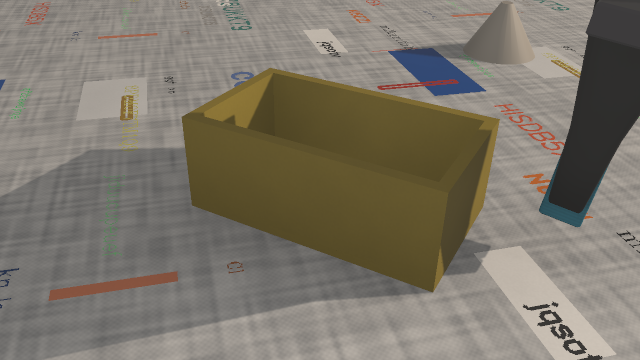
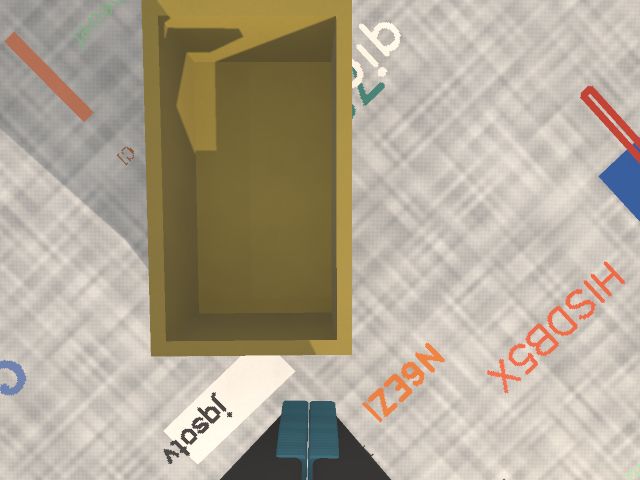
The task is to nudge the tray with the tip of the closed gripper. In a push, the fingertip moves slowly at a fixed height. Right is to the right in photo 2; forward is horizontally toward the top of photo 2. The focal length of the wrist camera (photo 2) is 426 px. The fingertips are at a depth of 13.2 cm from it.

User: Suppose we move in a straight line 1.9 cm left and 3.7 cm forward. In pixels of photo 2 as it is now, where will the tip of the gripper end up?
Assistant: (247, 300)

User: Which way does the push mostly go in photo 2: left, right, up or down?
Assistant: up

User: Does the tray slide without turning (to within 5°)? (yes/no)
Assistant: no
